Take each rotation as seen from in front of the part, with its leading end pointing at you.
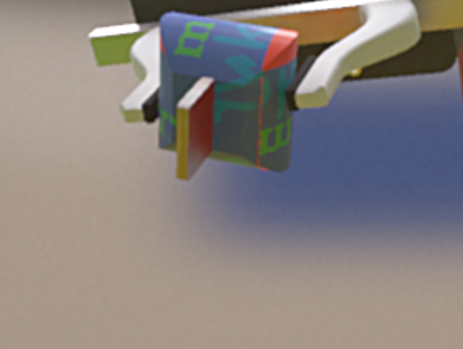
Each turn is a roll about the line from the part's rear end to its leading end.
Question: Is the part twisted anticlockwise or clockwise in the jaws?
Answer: clockwise
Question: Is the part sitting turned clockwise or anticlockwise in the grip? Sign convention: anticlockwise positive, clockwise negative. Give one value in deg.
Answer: -15.6
